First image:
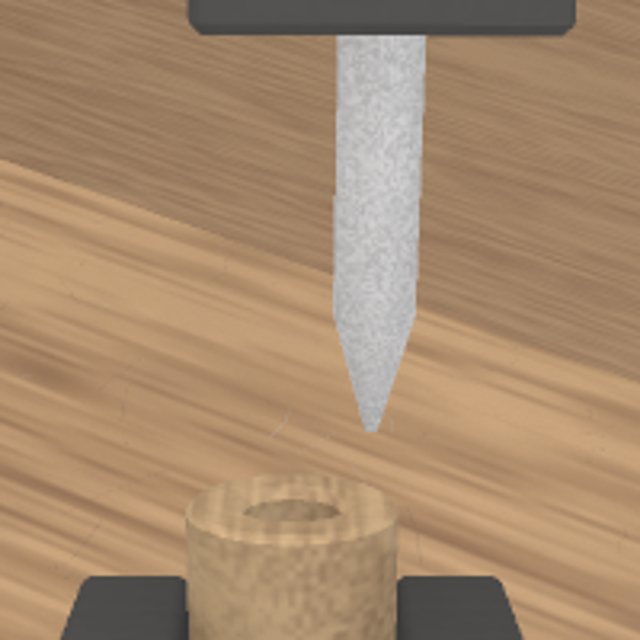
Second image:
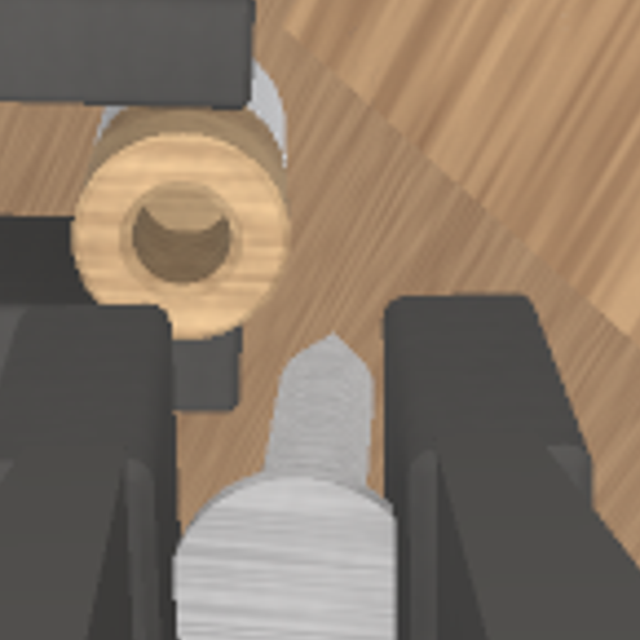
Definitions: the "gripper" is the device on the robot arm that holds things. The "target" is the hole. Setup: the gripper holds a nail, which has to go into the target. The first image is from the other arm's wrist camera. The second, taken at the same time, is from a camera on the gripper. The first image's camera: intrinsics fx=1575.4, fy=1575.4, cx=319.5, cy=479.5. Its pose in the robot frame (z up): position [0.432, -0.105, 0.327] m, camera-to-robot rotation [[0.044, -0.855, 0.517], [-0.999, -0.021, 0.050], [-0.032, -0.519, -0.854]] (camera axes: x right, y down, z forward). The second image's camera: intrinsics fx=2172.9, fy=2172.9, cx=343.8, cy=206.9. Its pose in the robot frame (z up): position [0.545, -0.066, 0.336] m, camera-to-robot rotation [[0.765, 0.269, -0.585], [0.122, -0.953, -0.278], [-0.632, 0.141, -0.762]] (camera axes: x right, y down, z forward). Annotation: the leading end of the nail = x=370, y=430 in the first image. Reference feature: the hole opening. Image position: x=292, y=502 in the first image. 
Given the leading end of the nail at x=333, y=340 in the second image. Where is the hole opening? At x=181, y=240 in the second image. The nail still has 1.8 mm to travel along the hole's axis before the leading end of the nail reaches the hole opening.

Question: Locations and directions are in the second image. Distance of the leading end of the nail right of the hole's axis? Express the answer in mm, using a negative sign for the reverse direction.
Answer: +7.8

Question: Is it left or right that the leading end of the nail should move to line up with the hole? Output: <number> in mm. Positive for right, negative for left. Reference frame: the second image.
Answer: -7.8

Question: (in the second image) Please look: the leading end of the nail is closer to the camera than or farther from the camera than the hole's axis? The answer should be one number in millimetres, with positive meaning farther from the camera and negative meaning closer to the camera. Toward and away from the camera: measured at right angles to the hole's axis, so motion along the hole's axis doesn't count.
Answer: +4.8

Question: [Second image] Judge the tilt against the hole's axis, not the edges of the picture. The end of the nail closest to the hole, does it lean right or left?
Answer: It leans right.

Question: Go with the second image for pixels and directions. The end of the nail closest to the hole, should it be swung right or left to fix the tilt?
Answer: It should be swung left.
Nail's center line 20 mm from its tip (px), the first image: x=381, y=70
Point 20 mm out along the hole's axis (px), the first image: x=292, y=111
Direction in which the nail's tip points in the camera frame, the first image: [-0.02, 0.93, 0.37]
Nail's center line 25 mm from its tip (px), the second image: x=304, y=556
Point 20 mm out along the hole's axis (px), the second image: x=165, y=381
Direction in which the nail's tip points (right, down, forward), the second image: [0.04, -0.29, 0.96]
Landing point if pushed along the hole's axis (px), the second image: x=332, y=328
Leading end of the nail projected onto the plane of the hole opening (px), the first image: x=370, y=460

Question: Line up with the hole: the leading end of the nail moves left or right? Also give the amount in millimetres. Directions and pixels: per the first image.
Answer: Left, 4.3 mm

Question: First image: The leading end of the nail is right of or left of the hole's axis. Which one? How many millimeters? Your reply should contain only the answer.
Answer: Right, 4.3 mm

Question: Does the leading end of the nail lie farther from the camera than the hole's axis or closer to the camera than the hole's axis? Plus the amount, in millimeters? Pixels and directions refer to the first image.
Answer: Farther, 8.1 mm

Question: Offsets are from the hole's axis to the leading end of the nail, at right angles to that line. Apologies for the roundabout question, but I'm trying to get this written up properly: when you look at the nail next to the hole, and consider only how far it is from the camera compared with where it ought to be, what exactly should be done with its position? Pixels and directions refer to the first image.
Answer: Move it closer to the camera
